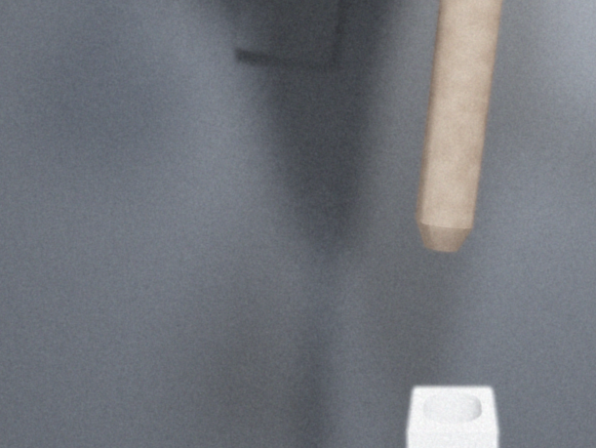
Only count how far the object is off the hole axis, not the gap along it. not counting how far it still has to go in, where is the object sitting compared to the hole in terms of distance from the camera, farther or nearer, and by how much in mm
nearer, 1 mm
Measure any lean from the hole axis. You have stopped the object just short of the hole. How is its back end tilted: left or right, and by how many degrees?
Right, 7°
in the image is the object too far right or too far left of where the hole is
too far left
